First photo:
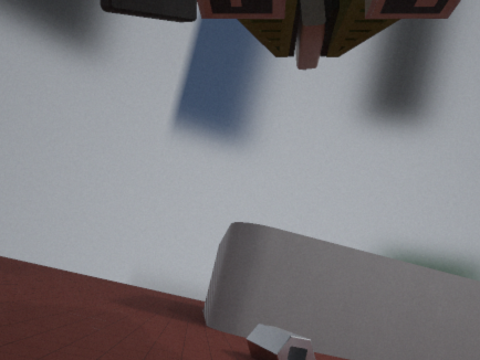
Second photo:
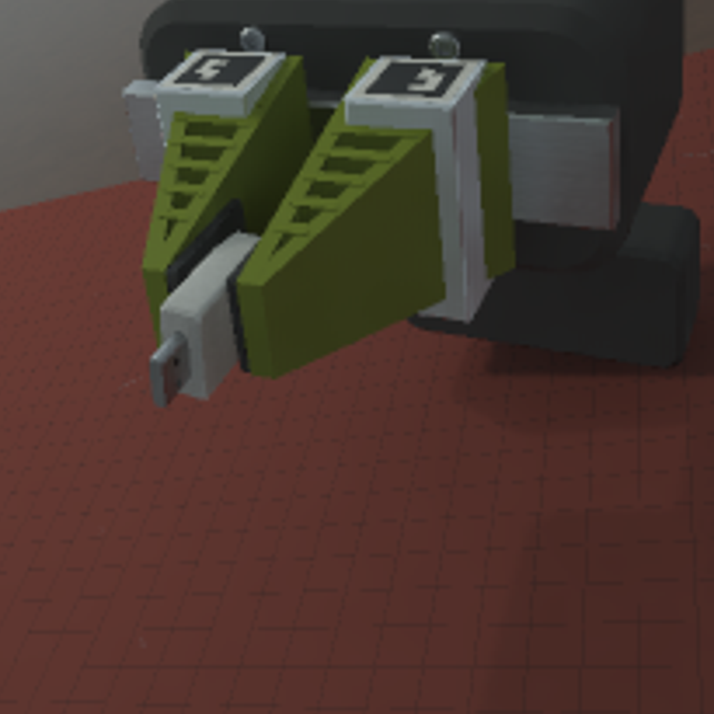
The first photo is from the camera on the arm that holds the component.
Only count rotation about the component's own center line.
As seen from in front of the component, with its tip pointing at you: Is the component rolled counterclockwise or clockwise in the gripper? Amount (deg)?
5° clockwise
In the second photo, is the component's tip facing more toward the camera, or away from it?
Toward
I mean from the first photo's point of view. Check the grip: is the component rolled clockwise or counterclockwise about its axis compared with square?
Counterclockwise
